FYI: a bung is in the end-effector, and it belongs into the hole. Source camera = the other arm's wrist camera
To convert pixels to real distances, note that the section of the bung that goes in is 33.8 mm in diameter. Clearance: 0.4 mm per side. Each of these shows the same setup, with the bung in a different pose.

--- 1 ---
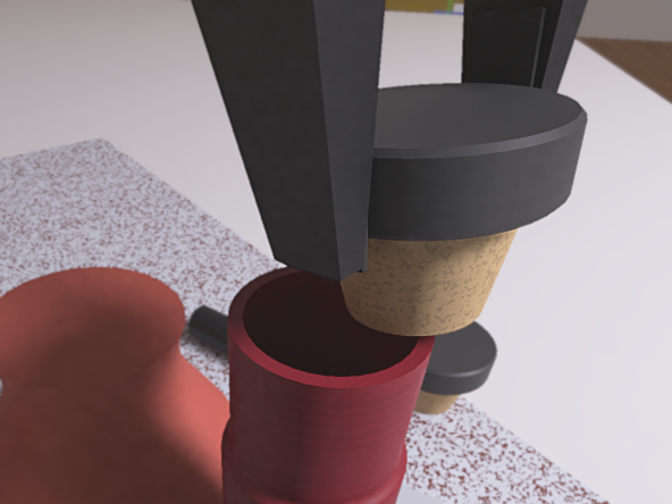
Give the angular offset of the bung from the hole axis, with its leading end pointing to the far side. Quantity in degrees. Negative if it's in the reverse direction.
-5

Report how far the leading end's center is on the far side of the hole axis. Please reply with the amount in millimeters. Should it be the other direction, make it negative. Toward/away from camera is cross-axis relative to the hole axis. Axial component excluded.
+7

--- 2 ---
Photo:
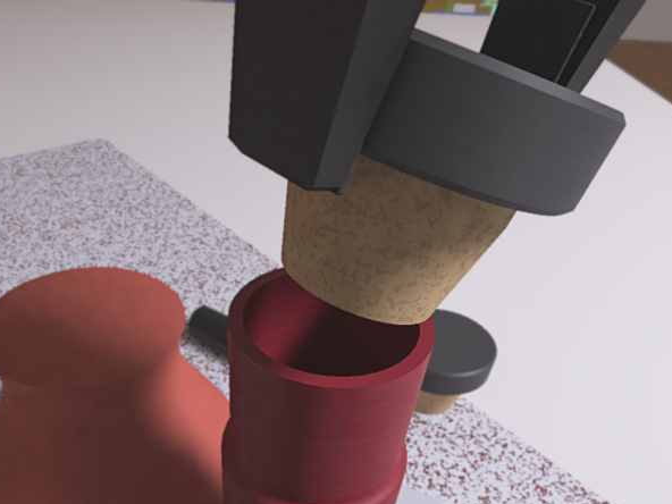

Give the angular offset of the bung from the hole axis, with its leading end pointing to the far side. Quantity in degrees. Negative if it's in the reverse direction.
-11

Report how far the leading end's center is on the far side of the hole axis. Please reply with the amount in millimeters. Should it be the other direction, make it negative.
-10

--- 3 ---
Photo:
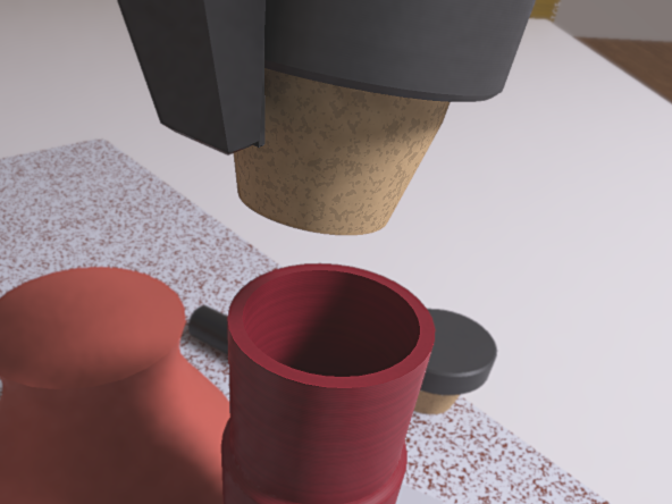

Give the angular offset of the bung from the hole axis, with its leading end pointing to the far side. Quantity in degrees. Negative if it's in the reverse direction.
-7

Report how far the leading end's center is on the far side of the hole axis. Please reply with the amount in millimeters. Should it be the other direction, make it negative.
+2

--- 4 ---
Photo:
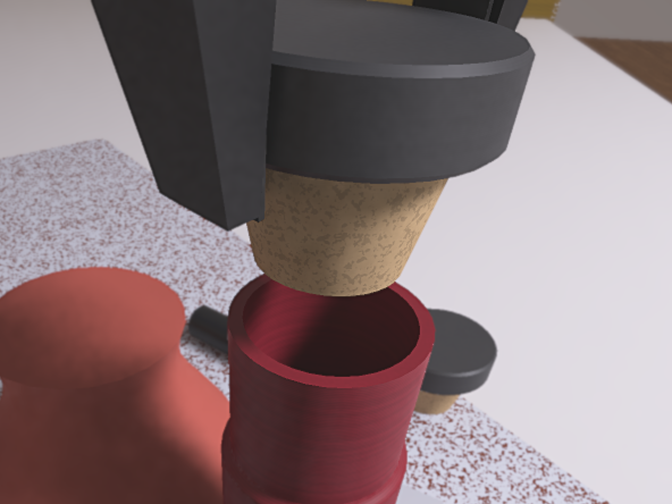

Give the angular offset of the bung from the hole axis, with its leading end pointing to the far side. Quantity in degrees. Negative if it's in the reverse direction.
-2

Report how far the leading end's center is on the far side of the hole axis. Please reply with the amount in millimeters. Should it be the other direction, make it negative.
-2

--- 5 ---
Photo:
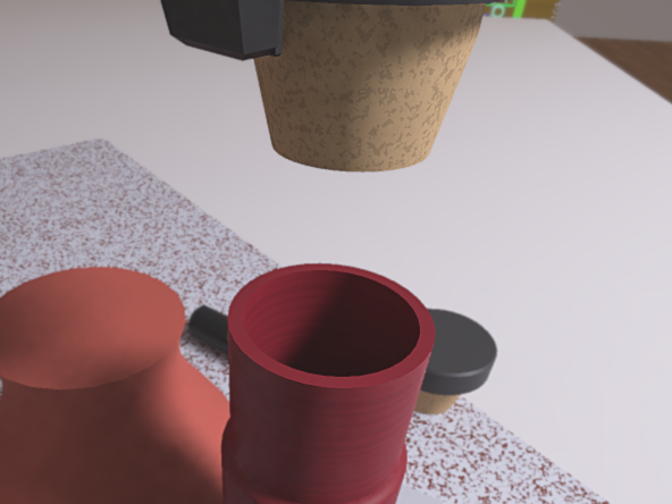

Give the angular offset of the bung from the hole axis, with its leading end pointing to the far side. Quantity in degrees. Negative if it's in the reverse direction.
-4

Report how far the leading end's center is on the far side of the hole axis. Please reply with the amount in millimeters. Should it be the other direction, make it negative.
+7

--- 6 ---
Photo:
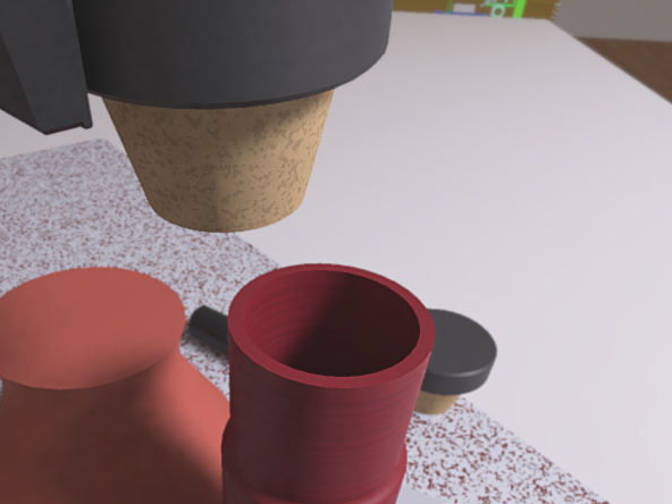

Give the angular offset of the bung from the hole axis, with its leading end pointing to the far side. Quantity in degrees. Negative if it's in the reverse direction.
+4

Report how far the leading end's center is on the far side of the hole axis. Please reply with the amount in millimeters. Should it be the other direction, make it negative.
+1
